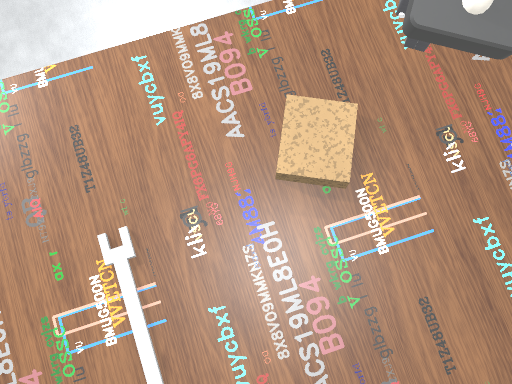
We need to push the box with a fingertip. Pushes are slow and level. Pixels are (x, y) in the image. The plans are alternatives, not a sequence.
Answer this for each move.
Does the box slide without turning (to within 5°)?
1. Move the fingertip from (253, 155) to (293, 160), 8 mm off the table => No.
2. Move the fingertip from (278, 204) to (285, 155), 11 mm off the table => No.
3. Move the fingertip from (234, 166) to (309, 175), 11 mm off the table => No.
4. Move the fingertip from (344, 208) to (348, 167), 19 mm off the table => No.
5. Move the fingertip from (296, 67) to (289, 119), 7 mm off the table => No.
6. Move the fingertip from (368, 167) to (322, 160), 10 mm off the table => No.
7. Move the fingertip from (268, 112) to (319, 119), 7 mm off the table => No.
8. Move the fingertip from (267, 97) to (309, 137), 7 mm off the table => No.
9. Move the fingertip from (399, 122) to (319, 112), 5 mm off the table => No.
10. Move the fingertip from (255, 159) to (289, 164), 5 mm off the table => No.
